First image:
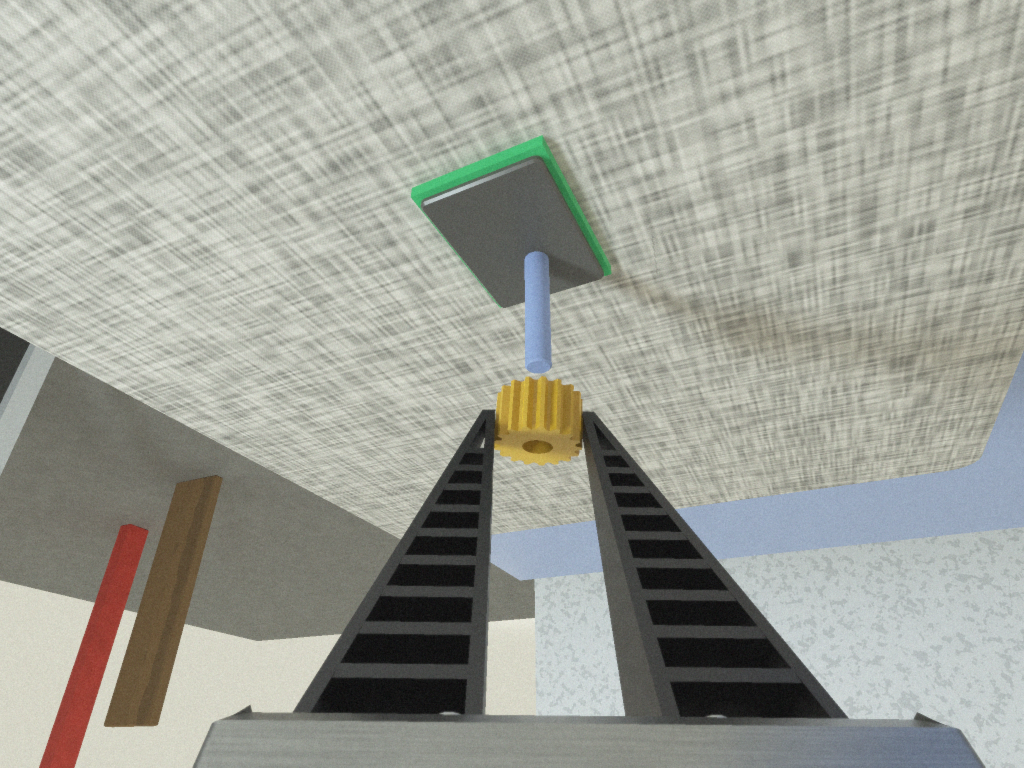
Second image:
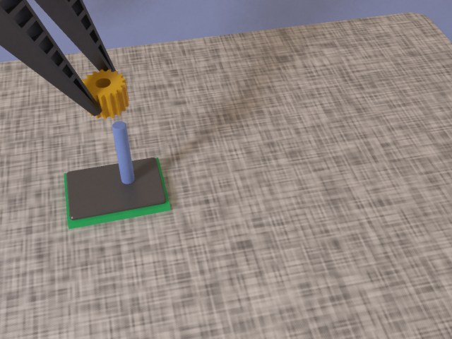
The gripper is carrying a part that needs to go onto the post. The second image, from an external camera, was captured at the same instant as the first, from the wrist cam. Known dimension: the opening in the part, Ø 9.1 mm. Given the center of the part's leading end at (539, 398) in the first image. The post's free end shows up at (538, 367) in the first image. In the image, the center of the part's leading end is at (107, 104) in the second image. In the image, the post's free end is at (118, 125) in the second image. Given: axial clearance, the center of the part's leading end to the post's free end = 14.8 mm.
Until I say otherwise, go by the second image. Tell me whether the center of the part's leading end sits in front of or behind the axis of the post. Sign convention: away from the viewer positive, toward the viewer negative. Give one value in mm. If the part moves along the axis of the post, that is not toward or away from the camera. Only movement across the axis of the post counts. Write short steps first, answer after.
The second image: leading end at (107, 104), post at (118, 125)
The first image: leading end at (539, 398), post at (538, 367)
Let g be the gap along the axis, d the offset away from the second image's camera, and s the offset to the right in the second image
s ≈ -4.6 mm
In the second image it looks 13.0 mm out along the axis: 0.78 g + 0.62 d = 13.0
In the first image it looks 0.3 mm across the axis (right is positive): 0.92 d + 0.4 s = 0.3
Solving: g = 14.8 mm, d = 2.3 mm
Final answer: 2.3

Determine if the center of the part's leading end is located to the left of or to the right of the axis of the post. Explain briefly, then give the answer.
Leading end at (107, 104), post at (118, 125)
Gap along the axis ≈ 14.8 mm
Pushed straight on, it lands at (110, 123)
Its miss has a component of 7.6 px to the left
Scale that way ≈ 1.65 px/mm
Offset = 7.6 / 1.65 = 4.6 mm
Final answer: Left
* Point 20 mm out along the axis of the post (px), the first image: (539, 421)
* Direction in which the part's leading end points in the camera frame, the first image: [0.06, -0.85, 0.52]
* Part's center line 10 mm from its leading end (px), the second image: (104, 91)
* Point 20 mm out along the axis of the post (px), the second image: (114, 98)
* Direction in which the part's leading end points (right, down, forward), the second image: [0.02, 0.69, 0.72]
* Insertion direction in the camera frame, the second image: [0.01, 0.73, 0.69]
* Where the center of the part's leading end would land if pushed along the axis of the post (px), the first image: (539, 358)

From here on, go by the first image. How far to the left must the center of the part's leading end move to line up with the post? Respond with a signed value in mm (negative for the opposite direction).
0.3

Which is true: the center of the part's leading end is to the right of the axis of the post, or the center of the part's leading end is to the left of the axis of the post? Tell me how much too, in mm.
0.3 mm right
